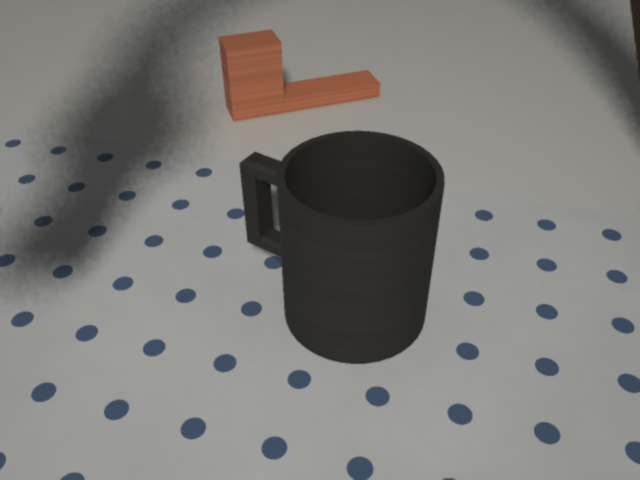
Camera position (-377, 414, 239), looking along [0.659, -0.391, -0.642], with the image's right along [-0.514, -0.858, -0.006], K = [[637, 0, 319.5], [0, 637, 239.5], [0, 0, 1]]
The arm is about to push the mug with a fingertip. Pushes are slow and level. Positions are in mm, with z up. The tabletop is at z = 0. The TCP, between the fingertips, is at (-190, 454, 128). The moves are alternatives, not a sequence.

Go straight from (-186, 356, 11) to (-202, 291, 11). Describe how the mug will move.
It slides, and turns counterclockwise by about 50° (seen from above).

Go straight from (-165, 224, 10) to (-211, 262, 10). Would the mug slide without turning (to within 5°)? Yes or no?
No

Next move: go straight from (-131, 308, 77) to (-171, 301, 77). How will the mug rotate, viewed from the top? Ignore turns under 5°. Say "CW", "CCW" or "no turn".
CCW
